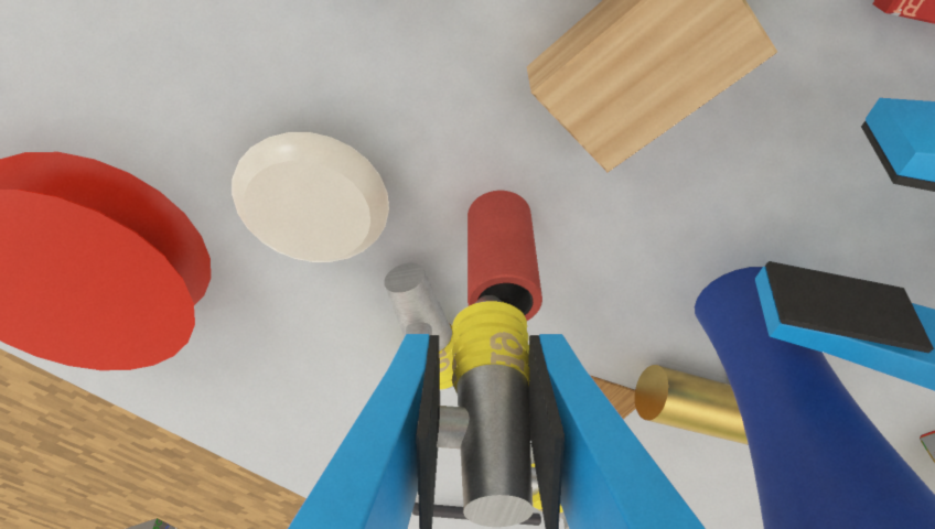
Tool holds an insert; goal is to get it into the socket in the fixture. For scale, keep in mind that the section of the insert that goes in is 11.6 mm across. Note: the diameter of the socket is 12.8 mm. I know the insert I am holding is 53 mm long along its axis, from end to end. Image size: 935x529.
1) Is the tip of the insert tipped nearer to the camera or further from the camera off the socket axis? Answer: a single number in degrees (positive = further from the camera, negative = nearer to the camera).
0
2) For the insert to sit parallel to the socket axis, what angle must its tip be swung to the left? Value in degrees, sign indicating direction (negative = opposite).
0
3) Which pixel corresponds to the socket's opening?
(505, 303)
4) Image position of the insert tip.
(488, 303)
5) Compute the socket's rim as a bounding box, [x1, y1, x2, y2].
[479, 284, 530, 320]
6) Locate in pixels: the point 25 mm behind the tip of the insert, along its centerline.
(492, 386)
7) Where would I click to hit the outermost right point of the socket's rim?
(530, 301)
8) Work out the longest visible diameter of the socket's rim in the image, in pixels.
51
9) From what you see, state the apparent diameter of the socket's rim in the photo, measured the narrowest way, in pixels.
36
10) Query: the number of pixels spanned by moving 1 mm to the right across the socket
4.0
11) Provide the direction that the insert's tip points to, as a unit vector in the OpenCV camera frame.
[-0.01, -0.67, 0.74]
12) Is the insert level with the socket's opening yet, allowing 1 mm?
Yes
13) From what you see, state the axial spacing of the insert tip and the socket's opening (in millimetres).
0.2
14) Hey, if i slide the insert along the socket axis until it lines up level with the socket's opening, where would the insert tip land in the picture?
(488, 302)
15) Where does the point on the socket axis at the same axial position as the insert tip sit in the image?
(505, 303)
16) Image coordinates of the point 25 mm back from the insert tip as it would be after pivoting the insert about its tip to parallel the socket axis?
(492, 386)
